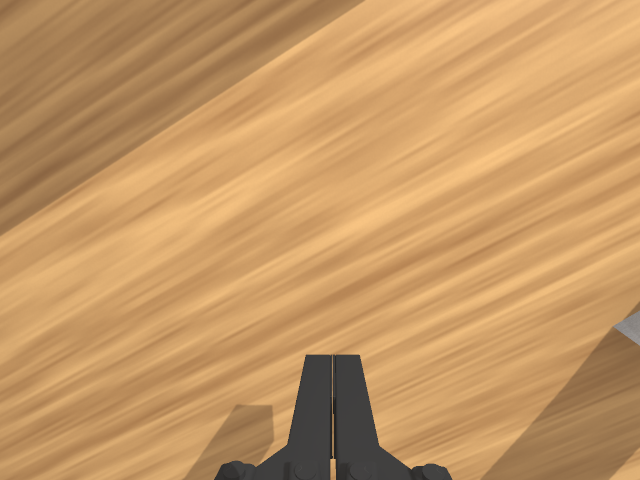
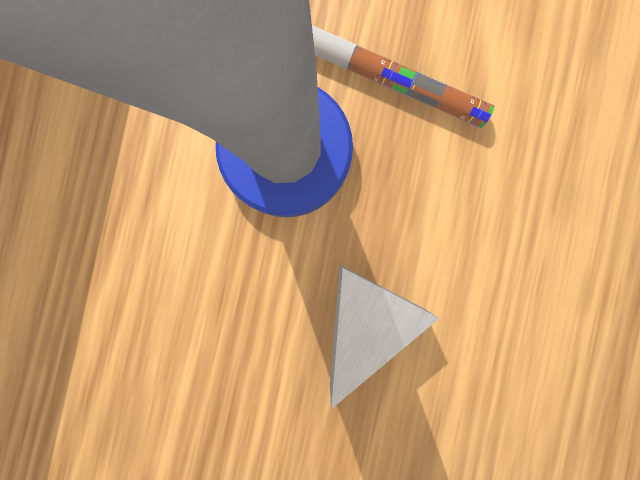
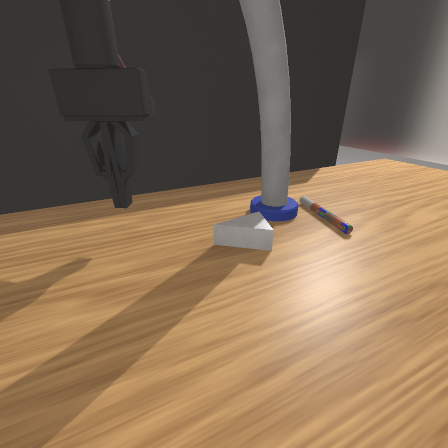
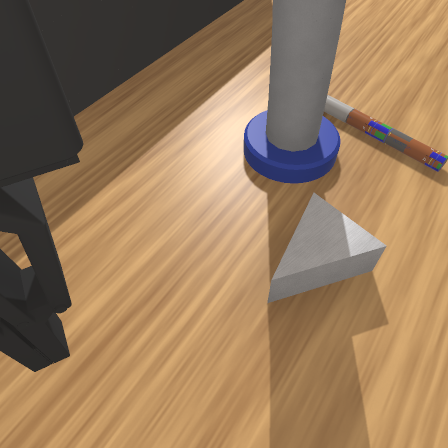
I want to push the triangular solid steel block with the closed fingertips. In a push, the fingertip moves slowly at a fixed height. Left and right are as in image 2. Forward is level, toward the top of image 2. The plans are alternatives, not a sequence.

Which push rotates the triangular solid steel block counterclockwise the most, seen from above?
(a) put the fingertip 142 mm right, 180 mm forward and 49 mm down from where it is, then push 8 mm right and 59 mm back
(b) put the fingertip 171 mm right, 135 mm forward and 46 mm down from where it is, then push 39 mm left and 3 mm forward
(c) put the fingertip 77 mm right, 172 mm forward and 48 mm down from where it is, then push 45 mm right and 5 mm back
(b)

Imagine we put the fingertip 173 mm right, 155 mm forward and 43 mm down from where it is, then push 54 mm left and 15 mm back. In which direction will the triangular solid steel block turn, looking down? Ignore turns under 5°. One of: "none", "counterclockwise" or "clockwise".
clockwise

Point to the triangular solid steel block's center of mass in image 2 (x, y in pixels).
(367, 325)

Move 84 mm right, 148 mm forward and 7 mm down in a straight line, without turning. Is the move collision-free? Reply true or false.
true

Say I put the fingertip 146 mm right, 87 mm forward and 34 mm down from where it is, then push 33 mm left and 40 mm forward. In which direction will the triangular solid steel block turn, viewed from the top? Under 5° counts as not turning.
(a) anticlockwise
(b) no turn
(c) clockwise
c

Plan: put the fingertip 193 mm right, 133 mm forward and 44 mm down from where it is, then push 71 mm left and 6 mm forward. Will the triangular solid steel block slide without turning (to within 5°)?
No.

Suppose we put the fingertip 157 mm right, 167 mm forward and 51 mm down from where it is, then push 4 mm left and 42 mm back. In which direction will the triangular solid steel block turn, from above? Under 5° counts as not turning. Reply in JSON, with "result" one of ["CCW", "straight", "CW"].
{"result": "CW"}
